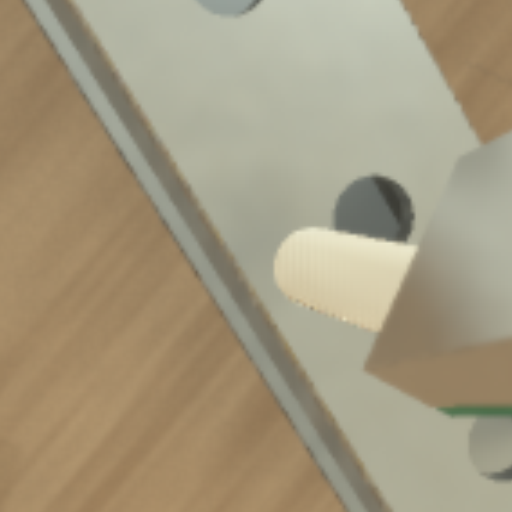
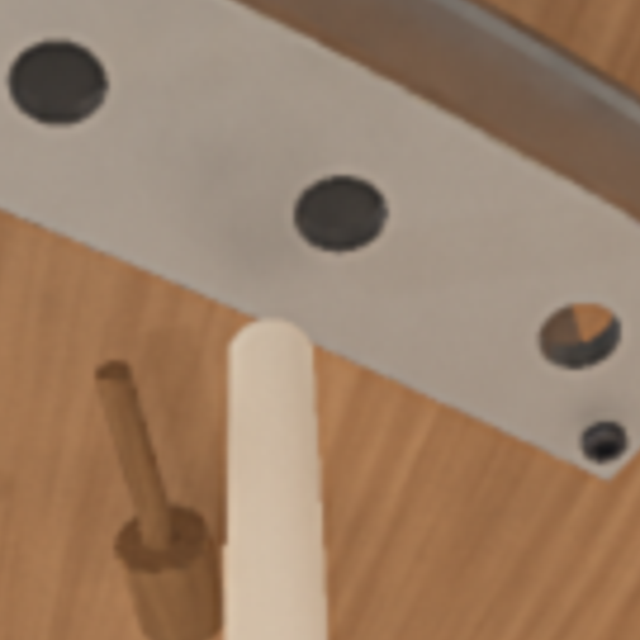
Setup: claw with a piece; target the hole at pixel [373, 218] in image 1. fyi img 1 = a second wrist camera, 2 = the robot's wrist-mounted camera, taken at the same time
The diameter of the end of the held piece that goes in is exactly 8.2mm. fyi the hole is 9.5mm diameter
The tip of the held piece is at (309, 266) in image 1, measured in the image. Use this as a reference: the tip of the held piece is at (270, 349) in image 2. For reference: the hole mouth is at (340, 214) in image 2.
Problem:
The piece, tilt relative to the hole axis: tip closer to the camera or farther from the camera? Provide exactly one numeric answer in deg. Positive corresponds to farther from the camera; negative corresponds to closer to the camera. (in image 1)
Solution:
0
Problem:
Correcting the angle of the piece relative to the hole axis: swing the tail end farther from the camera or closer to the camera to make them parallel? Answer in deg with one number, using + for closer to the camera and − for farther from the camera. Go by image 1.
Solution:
0
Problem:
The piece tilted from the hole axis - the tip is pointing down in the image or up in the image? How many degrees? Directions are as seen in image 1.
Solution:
1° down
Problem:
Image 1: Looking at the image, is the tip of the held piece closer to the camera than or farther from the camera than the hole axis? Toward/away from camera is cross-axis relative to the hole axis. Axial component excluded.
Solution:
closer
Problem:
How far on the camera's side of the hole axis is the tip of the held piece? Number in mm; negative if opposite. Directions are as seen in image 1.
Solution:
9
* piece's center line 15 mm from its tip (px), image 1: (350, 277)
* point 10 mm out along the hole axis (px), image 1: (401, 224)
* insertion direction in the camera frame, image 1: [-0.26, -0.18, 0.95]
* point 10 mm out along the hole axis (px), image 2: (347, 273)
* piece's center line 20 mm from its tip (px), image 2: (273, 491)
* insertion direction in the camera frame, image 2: [-0.01, -0.76, 0.64]
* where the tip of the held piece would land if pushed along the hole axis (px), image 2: (268, 282)
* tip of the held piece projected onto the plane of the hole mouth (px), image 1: (284, 256)
